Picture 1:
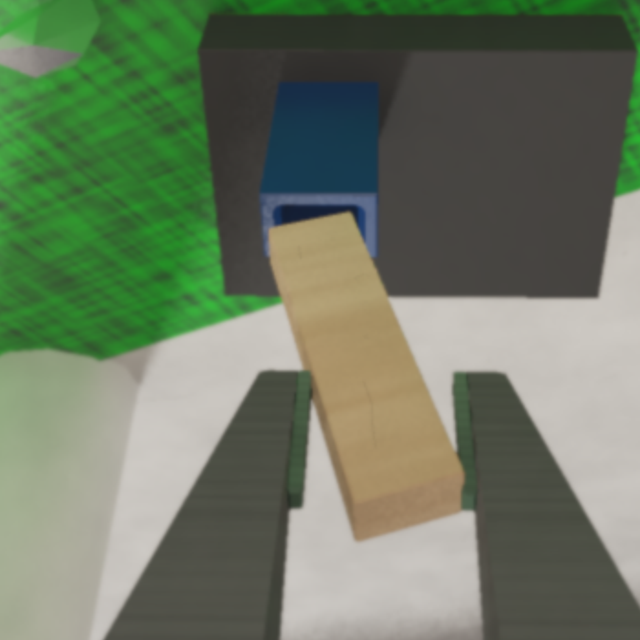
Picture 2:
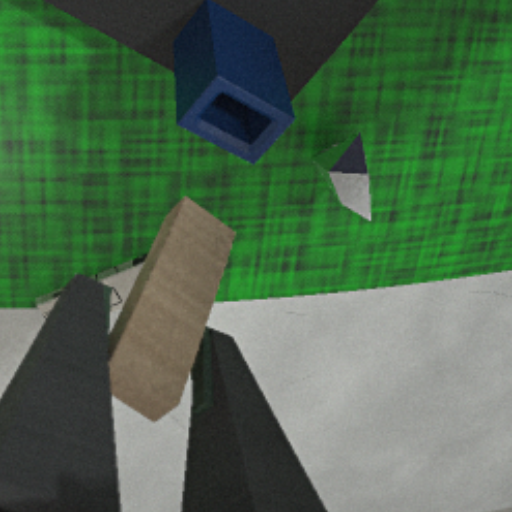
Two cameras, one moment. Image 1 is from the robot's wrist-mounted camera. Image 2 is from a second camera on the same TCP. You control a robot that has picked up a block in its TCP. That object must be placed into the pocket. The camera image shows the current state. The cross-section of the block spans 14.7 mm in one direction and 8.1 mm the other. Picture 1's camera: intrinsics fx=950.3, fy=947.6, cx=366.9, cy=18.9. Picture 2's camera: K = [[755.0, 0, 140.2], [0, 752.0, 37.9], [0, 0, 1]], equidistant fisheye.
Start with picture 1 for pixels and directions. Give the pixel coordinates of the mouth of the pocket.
(319, 227)

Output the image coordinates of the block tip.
(310, 237)

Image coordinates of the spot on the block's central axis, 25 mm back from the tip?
(349, 343)

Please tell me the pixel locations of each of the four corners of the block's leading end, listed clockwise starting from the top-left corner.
(267, 227), (351, 210), (352, 246), (270, 263)

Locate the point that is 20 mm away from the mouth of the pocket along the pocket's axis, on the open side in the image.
(313, 301)

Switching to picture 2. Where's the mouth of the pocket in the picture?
(236, 122)

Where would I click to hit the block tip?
(200, 224)

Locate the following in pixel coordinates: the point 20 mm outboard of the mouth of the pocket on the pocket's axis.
(244, 176)

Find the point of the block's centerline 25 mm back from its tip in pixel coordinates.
(173, 292)

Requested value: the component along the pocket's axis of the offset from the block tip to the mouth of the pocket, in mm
20.8

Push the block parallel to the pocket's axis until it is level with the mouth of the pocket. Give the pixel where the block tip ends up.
(196, 167)

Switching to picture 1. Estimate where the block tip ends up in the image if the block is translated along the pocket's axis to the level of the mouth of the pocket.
(318, 162)

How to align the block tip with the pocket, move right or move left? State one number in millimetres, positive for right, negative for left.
1.4

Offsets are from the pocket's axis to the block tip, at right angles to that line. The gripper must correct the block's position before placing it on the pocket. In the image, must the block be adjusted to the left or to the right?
To the right

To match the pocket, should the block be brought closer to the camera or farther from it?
Farther

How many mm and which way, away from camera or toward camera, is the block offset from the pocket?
16.2 mm toward the camera.

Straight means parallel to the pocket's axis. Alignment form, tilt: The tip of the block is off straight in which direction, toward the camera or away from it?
The tip is off straight by 3° away from the camera.

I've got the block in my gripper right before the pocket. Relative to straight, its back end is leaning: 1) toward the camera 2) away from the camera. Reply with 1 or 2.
1

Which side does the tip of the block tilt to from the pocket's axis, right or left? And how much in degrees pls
17° left
